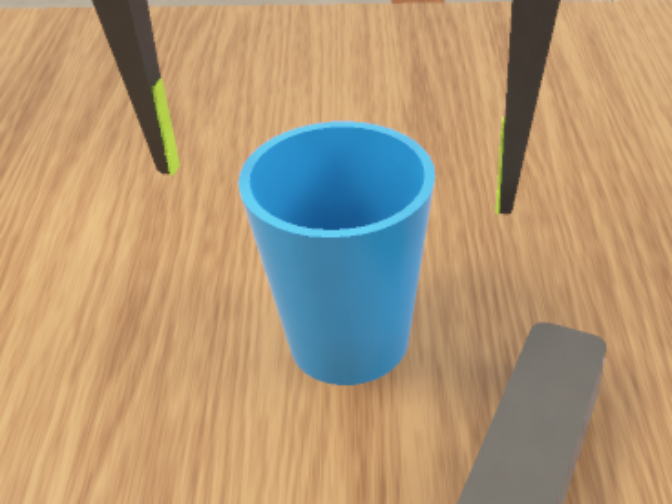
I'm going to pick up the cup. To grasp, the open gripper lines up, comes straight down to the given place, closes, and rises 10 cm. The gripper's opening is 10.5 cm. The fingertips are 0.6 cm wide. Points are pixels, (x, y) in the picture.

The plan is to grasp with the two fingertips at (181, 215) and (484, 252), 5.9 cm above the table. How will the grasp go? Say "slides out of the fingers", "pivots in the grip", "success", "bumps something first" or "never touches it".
success
